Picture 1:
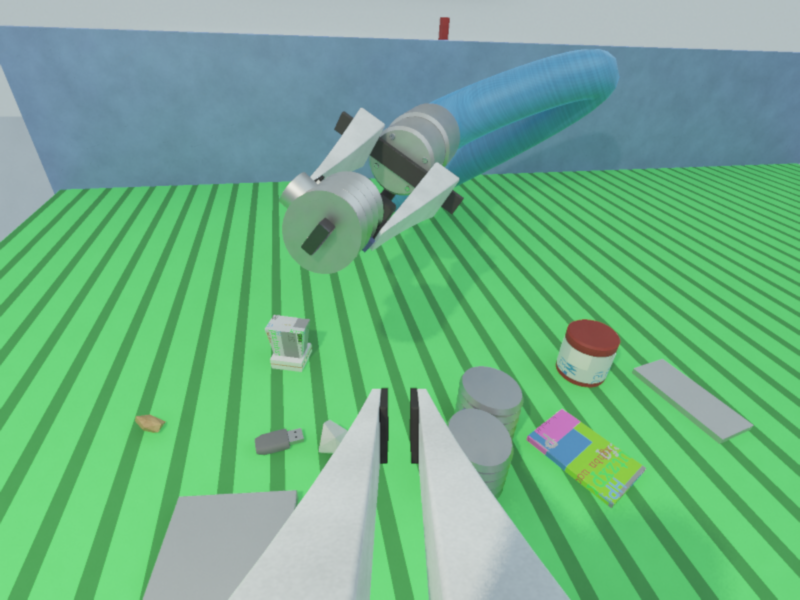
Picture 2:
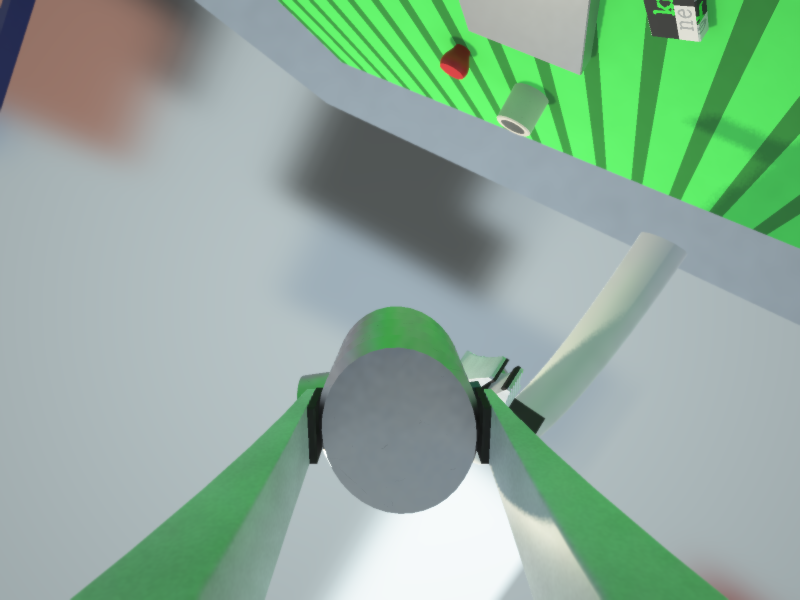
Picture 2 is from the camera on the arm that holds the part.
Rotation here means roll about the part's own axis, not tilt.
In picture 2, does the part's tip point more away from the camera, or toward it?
Away
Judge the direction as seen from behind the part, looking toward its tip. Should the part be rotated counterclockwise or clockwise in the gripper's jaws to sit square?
Clockwise
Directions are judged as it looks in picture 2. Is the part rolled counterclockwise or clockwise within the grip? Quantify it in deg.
8 degrees counterclockwise
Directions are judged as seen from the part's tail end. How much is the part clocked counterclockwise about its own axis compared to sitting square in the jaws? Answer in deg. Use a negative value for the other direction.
8
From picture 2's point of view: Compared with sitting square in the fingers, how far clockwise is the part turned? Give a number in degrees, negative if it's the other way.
-8
